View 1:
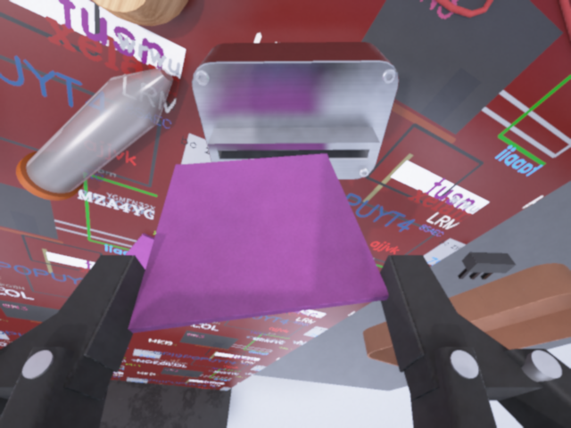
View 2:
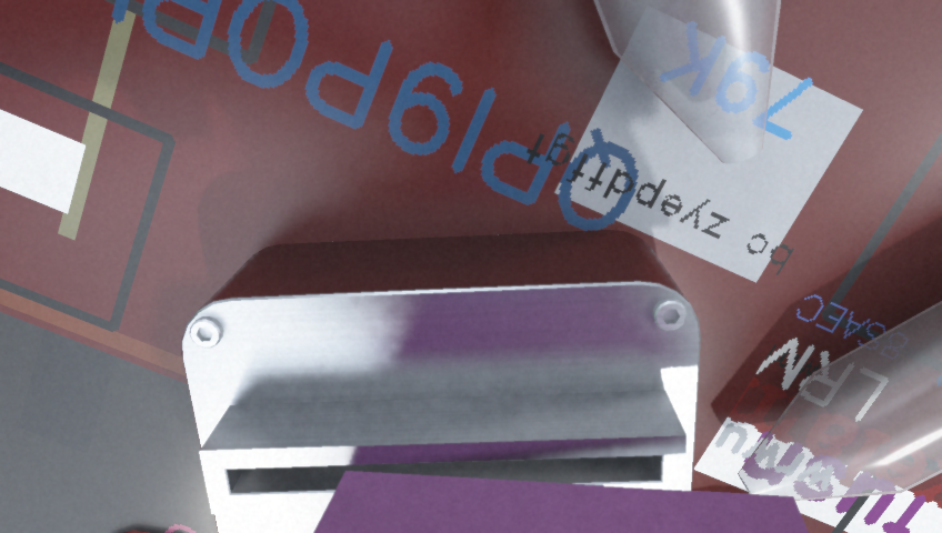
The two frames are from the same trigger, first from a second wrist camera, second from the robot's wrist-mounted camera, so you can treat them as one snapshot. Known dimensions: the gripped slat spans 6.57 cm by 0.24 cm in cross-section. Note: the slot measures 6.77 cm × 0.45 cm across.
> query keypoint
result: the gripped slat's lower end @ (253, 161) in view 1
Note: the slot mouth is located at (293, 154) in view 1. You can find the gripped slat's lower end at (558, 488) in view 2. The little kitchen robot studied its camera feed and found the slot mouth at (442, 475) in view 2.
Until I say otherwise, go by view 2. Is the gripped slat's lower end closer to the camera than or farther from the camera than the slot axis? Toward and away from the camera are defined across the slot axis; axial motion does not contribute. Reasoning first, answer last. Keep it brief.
View 2: leading end at (558, 488), slot at (442, 475)
View 1: leading end at (253, 161), slot at (293, 154)
Let g be the gap along the axis, d the offset away from view 2's camera, and s the offset to the right in view 2
s ≈ 17.7 mm
In view 2 it looks 0.2 mm out along the axis: 0.58 g + 0.81 d - 0.11 s = 0.2
In view 1 it looks 1.9 mm out along the axis: 0.55 g - 0.84 d - 0.06 s = 1.9
Solving: g = 4.5 mm, d = -0.6 mm
=> Closer
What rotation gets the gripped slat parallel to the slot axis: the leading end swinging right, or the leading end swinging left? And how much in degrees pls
7° left
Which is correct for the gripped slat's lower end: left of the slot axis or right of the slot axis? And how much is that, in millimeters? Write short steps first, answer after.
Leading end at (558, 488), slot at (442, 475)
Gap along the axis ≈ 4.4 mm
Pushed straight in, it lands at (556, 471)
Its miss has a component of 113.9 px right
Scale that way ≈ 6.45 px/mm
Offset = 113.9 / 6.45 = 17.7 mm
=> 17.7 mm right
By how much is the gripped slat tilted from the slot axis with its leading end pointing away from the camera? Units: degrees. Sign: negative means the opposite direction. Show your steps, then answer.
If it were straight, the gripped slat would be seen about 37° from end-on
It's seen about 37° from end-on
Its tail end leans 37 - 37 = 0°
=> 0
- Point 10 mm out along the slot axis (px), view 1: (294, 167)
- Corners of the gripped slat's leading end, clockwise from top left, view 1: (176, 164), (325, 153), (325, 157), (178, 169)
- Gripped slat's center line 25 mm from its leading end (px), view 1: (256, 199)
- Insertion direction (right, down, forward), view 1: [0.00, -0.71, 0.70]
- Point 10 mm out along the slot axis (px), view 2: (437, 518)
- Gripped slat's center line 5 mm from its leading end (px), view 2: (557, 510)
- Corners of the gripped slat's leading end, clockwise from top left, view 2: (348, 470), (790, 495), (788, 509), (350, 483)
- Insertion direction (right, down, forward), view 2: [0.03, -0.33, 0.94]
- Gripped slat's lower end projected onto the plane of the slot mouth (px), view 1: (254, 155)
